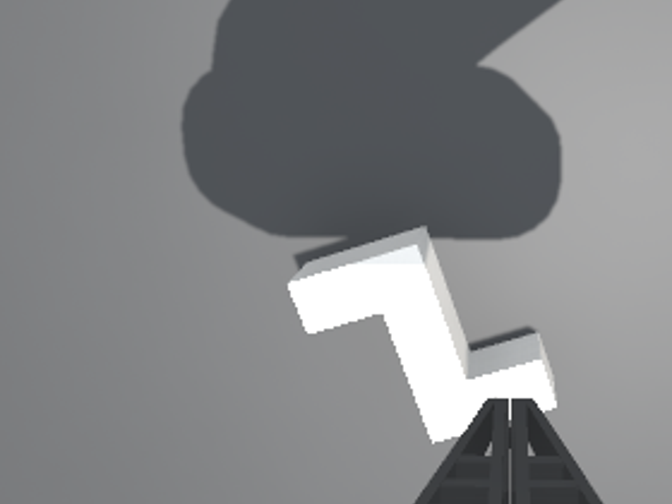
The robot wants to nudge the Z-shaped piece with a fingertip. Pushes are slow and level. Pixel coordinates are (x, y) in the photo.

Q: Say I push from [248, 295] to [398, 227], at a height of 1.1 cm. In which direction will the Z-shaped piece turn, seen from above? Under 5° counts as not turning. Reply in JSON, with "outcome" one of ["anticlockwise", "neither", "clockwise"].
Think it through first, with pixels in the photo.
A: In the photo, it goes mostly right.
The center of mass is at [428, 333].
The push's line passes above the center of mass.
Pushing right, above the center of mass, turns it clockwise.
Answer: {"outcome": "clockwise"}
